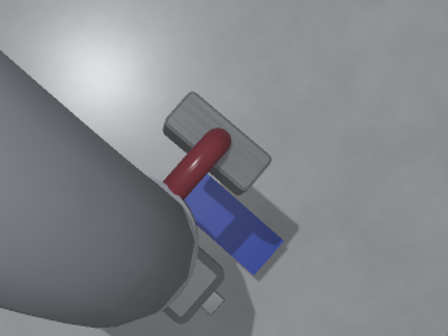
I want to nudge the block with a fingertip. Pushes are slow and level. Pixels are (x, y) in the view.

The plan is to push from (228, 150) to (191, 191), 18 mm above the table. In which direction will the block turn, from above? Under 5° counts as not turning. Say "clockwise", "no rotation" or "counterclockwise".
counterclockwise
